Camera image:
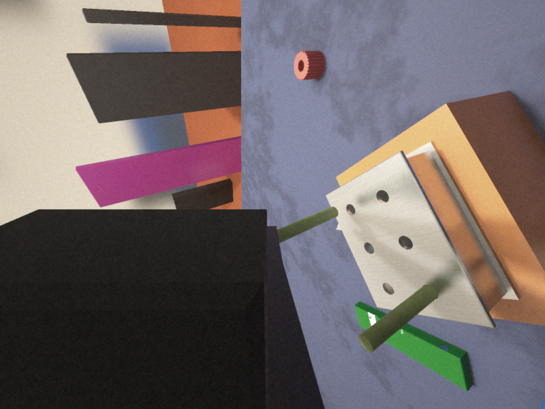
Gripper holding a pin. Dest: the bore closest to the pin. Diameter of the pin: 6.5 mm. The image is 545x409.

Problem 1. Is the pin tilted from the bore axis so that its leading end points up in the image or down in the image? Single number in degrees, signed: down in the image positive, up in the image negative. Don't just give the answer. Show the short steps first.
Leading end at (333, 211)
30 mm back along its center line: (292, 230)
If it were straight, that would be at (290, 229)
The difference has a component of 1.1 px down in the image
At about 1.97 px/mm, that's 1.1 / 1.97 = 0.6 mm
Its rear end leans asin(0.6 / 30) = 1° that way, so its leading end points up in the image
Final answer: -1

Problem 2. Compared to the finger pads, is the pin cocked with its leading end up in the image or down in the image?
Up

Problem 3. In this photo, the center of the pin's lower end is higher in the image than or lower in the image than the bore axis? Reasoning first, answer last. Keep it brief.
Leading end at (333, 211), bore at (350, 209)
Gap along the axis ≈ 10.7 mm
Pushed straight in, it lands at (347, 206)
Its miss has a component of 4.4 px up in the image
Scale that way ≈ 1.72 px/mm
Offset = 4.4 / 1.72 = 2.6 mm
Final answer: Higher

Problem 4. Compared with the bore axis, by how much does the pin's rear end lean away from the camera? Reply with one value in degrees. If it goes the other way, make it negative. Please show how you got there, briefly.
If it were straight, the pin would be seen about 52° from end-on
It's seen about 48° from end-on
Its rear end leans 52 - 48 = 4° closer to the camera, so its leading end points farther from the camera
Final answer: -4

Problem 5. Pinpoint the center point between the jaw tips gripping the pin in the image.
(259, 238)

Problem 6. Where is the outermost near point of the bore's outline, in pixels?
(354, 208)

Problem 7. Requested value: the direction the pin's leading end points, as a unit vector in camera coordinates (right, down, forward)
[0.83, -0.29, 0.47]

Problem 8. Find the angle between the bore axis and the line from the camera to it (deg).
48°

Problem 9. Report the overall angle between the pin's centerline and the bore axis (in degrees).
4°
